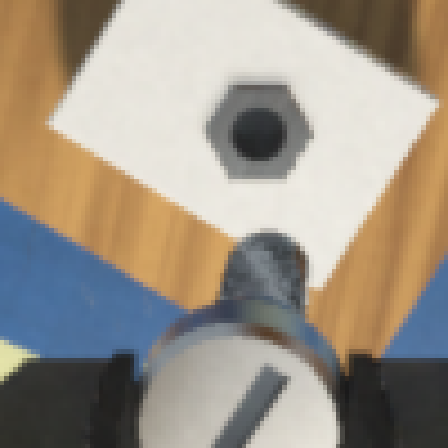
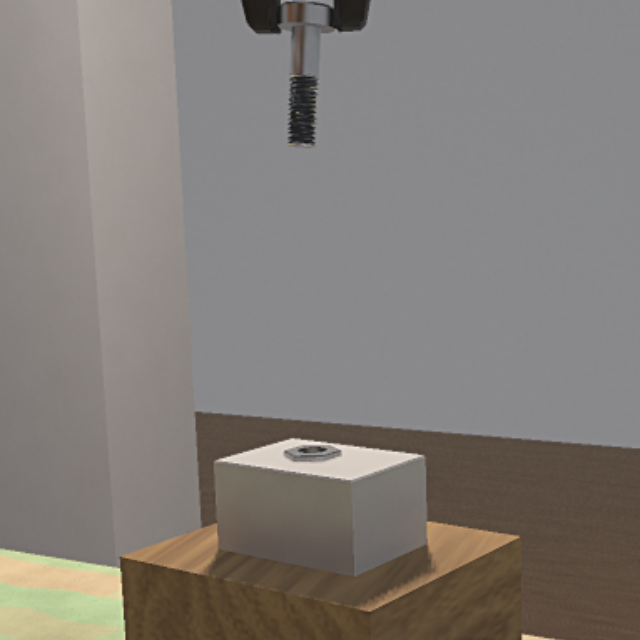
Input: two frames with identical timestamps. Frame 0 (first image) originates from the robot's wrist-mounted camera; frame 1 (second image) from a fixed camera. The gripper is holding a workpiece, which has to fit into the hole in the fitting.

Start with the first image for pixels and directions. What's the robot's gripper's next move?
Swing the workpiece's tail end 4° to the right and 4° toward the top of the picture, pivoting on its tip. Shift the workpiece 1 mm toward the top of the picture. Then guide it straight in.
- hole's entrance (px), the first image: (258, 134)
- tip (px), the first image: (268, 270)
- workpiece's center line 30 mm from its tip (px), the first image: (244, 396)
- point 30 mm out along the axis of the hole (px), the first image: (261, 167)
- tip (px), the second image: (301, 146)
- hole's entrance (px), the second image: (312, 450)
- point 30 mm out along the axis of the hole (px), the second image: (308, 342)
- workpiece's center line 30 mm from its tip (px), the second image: (306, 31)
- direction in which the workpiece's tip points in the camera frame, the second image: [-0.05, 0.99, 0.10]
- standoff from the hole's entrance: 83 mm
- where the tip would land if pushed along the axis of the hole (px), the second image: (313, 449)
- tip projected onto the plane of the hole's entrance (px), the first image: (258, 142)

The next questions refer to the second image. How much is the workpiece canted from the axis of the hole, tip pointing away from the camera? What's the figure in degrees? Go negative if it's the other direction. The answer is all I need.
-4

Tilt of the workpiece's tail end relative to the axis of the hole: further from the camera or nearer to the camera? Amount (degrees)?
further, 4°
